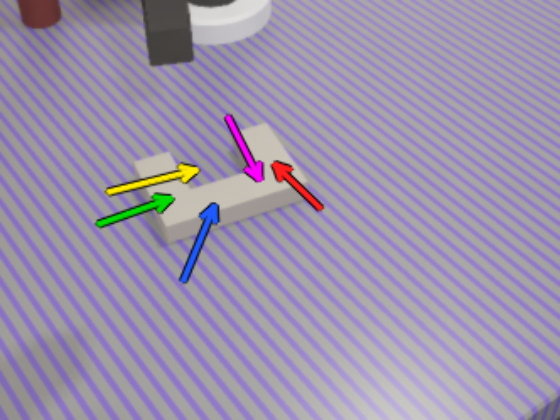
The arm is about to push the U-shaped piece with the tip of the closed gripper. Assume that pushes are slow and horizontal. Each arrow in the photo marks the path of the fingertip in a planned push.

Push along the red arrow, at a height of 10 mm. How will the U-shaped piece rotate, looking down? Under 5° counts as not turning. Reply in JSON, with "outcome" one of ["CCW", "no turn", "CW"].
{"outcome": "CCW"}
